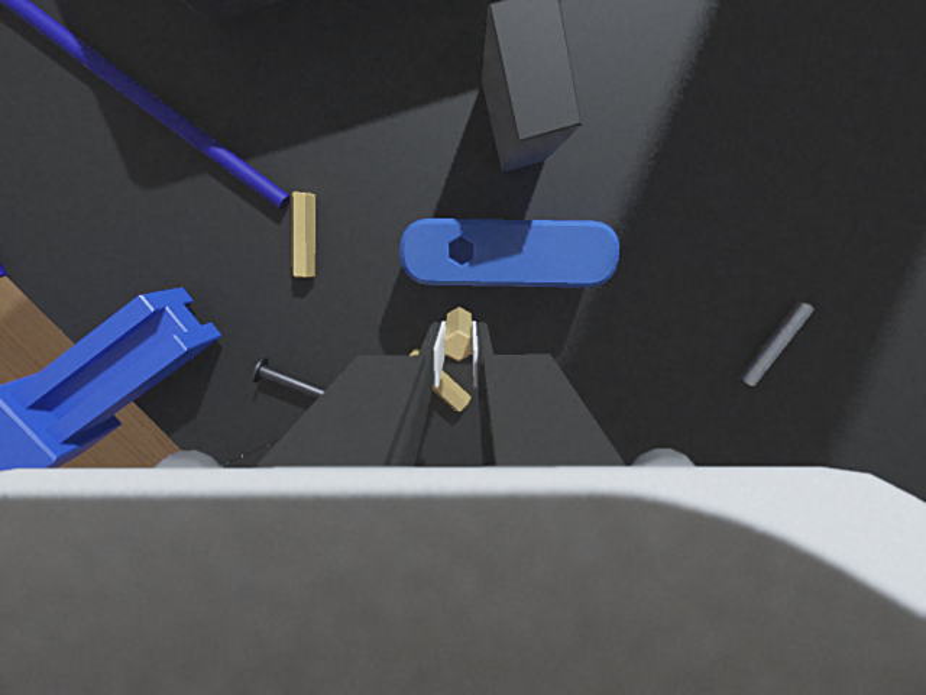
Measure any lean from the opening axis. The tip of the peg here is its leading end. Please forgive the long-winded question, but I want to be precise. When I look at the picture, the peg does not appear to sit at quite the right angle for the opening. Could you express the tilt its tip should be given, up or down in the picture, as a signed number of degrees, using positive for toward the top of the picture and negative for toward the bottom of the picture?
-3°

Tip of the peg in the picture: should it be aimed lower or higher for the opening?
lower

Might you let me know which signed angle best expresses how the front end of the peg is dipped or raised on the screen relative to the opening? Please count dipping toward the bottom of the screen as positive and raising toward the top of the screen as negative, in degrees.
-3°

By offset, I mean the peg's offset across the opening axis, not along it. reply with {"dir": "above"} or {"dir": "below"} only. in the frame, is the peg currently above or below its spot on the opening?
{"dir": "below"}

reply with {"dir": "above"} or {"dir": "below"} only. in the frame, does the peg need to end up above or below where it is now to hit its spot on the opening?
{"dir": "above"}

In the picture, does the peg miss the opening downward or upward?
It misses downward in the picture.
